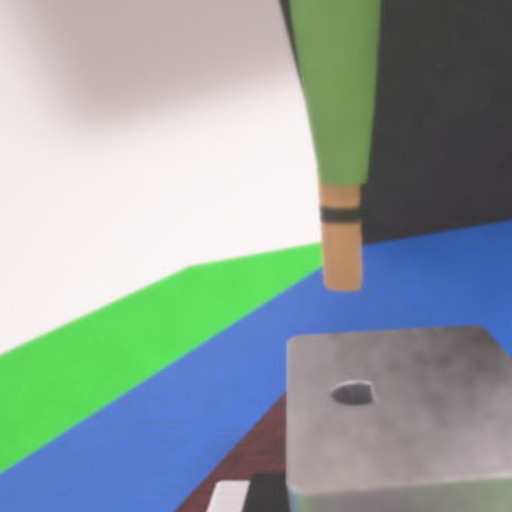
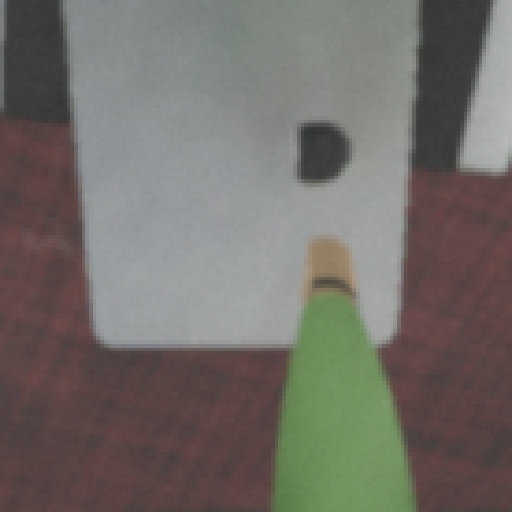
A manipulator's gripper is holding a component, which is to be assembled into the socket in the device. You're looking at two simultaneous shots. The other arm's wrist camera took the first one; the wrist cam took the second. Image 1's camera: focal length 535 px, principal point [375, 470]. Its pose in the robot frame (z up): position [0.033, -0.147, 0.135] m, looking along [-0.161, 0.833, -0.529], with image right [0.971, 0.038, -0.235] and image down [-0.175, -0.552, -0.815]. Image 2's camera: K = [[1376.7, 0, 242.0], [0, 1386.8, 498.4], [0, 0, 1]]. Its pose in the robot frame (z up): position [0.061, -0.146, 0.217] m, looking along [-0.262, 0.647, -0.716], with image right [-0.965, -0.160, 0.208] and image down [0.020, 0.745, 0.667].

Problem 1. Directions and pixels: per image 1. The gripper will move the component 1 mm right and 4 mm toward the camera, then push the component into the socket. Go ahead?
Not yet. Twist the component 9° counterclockwise, as seen from its rear end. Then make that move, and guide it straight in.
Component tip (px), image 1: [347, 284]
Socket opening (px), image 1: [356, 392]
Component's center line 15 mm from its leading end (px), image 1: [341, 126]
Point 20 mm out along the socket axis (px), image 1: [350, 205]
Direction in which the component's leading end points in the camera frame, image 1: [0.01, 0.82, 0.57]
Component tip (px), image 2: [322, 263]
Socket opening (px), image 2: [317, 155]
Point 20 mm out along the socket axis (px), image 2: [325, 270]
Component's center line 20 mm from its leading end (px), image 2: [332, 401]
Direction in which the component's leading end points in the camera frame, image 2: [0.01, -0.64, 0.77]
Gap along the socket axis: 11 mm
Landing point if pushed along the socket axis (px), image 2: [318, 200]
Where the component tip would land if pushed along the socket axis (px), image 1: [351, 377]
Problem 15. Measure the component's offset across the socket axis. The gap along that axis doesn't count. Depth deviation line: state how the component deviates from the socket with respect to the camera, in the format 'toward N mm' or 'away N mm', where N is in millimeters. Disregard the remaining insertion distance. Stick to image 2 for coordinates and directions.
away 4 mm
